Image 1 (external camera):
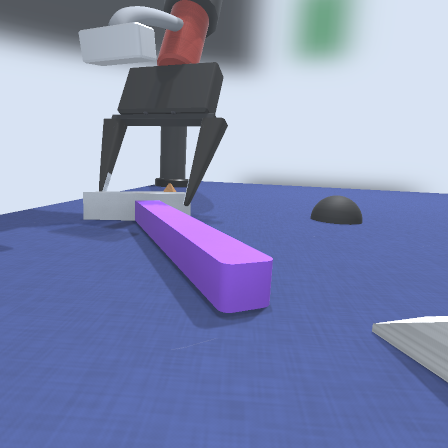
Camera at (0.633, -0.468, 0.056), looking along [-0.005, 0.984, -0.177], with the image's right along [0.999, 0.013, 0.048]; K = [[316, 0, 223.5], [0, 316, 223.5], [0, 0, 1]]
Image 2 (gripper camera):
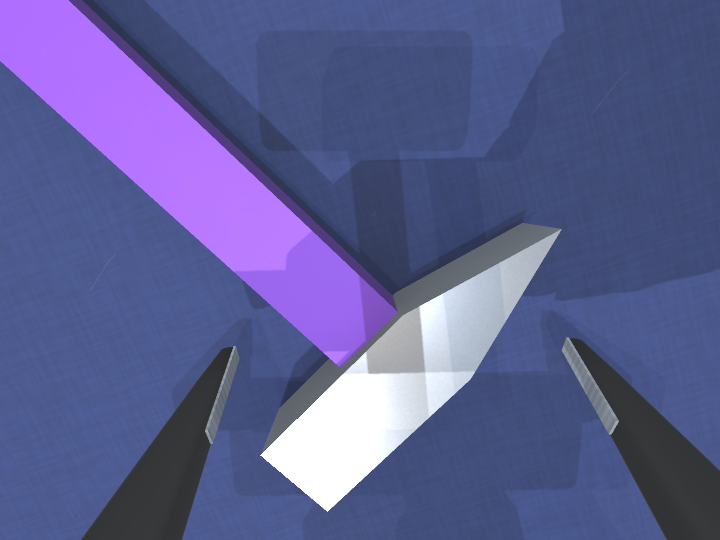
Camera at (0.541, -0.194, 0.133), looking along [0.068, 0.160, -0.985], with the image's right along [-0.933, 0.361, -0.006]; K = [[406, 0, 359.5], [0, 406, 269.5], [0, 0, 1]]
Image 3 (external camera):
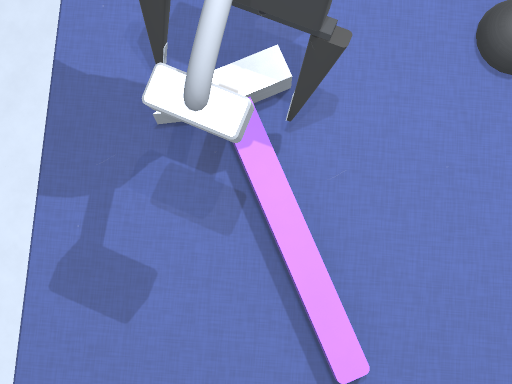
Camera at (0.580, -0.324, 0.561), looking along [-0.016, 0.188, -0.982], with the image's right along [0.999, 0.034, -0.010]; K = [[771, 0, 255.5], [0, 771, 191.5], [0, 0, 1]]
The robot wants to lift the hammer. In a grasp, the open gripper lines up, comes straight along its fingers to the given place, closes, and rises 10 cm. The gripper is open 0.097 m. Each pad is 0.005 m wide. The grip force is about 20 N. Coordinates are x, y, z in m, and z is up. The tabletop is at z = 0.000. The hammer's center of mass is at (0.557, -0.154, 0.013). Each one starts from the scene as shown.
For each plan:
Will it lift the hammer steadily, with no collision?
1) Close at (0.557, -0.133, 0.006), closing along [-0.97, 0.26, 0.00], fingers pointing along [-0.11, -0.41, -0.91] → No.
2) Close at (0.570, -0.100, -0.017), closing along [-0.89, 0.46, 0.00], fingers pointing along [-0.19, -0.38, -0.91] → No.
